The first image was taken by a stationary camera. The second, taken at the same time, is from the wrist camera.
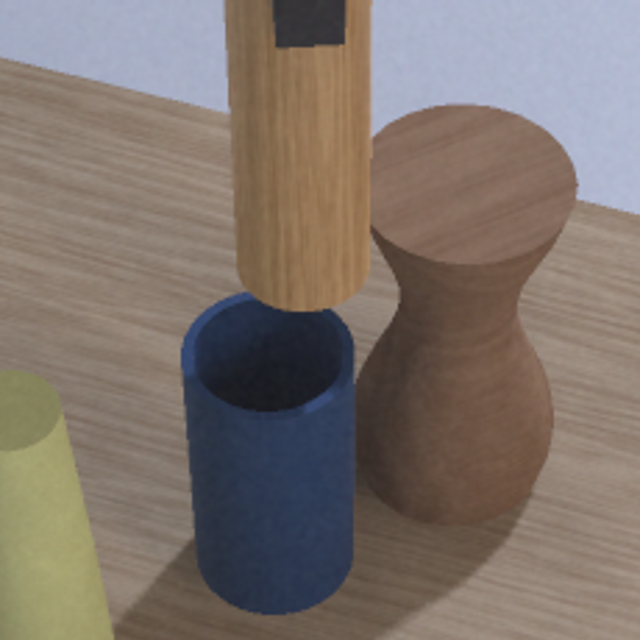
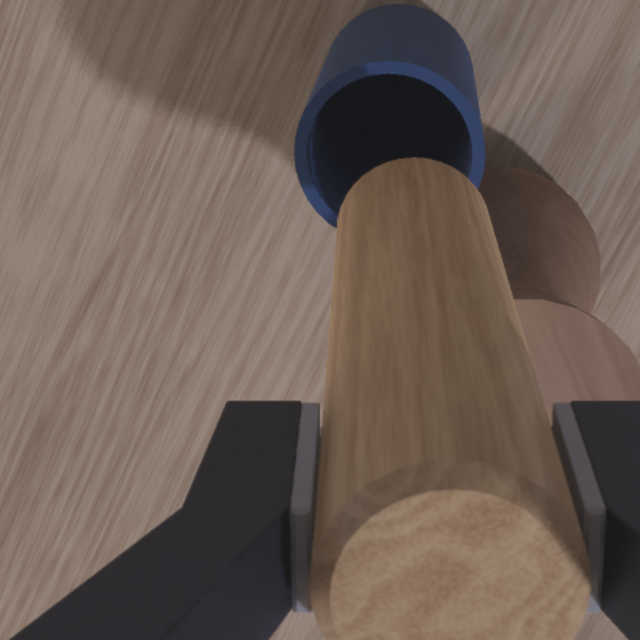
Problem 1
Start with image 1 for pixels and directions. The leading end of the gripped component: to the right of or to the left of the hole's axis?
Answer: Right
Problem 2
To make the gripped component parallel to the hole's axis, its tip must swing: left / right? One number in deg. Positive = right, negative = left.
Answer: -0.1
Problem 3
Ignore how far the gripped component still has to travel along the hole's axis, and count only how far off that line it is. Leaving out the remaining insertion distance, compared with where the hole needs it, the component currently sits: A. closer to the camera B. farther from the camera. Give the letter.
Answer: B
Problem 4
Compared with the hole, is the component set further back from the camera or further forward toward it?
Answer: Further back
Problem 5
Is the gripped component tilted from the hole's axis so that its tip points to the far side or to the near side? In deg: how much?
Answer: Near side, 2.8°
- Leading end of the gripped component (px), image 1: (303, 271)
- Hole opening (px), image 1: (268, 353)
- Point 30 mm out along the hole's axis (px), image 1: (264, 253)
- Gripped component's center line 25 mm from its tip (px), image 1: (301, 178)
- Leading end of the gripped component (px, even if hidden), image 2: (413, 227)
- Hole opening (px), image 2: (389, 154)
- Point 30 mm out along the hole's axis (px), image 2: (383, 203)
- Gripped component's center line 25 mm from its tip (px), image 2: (418, 279)
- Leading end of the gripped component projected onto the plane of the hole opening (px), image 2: (414, 195)
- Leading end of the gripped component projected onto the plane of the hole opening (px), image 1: (304, 333)
